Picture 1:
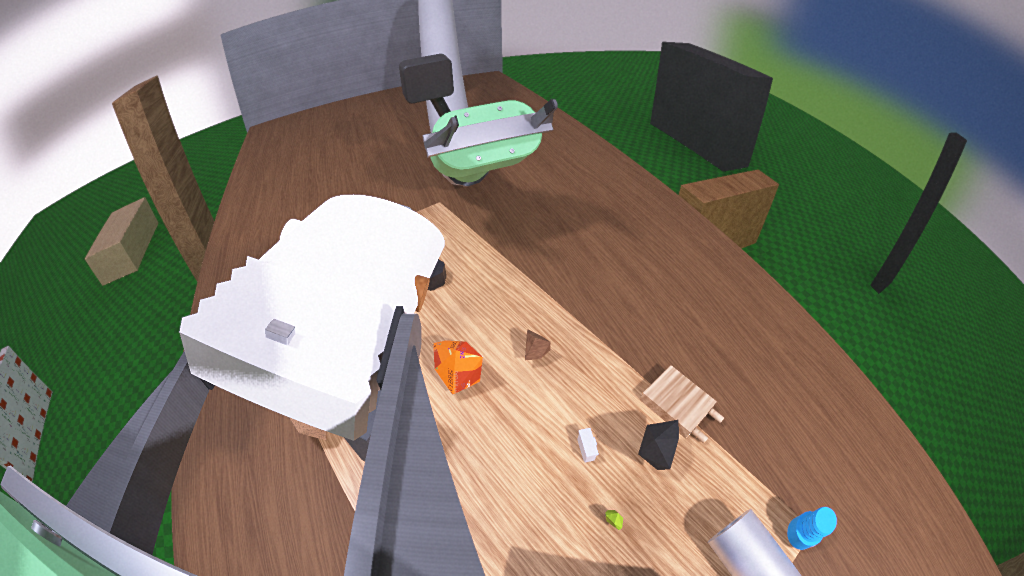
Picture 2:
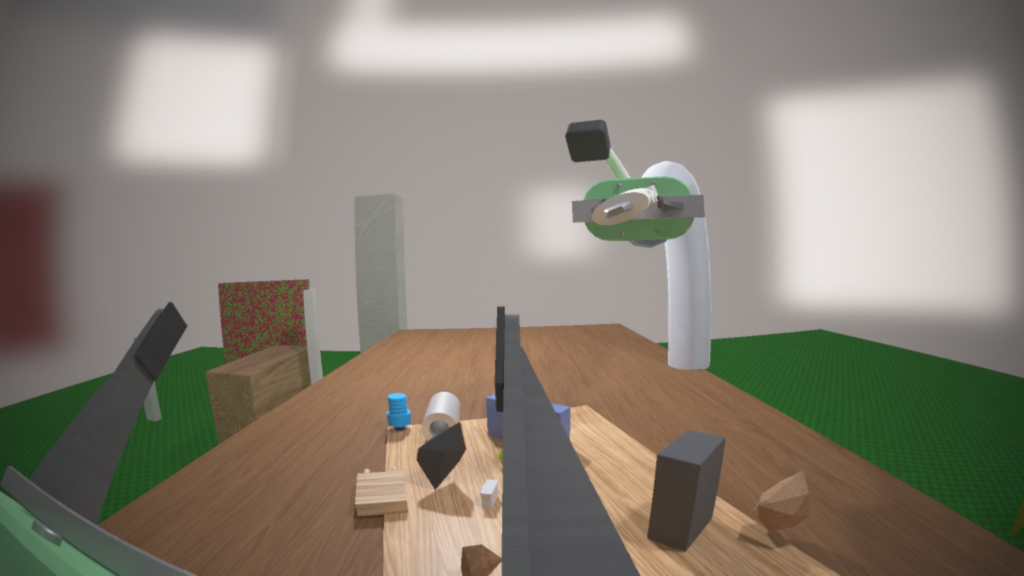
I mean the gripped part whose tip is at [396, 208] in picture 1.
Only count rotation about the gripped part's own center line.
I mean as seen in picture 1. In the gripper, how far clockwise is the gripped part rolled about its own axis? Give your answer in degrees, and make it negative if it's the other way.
+18
